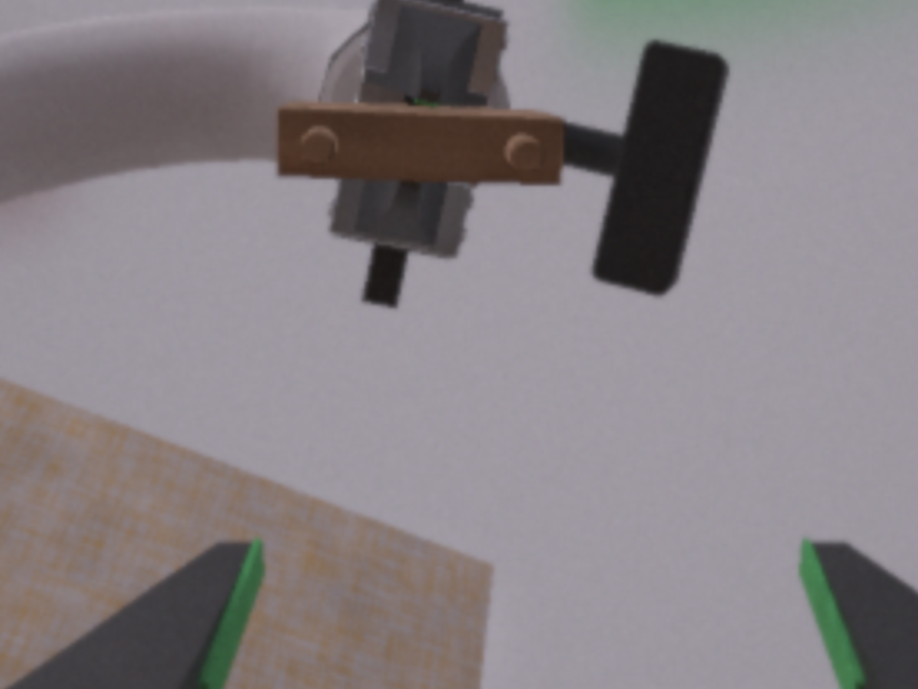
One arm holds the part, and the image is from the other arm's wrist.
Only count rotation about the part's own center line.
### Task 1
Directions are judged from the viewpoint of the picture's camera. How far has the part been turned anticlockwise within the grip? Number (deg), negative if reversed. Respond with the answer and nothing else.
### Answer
10.3

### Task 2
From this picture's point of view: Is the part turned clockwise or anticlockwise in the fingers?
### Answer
Anticlockwise

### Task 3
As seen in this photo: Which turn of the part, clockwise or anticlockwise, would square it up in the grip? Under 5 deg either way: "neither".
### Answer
Clockwise
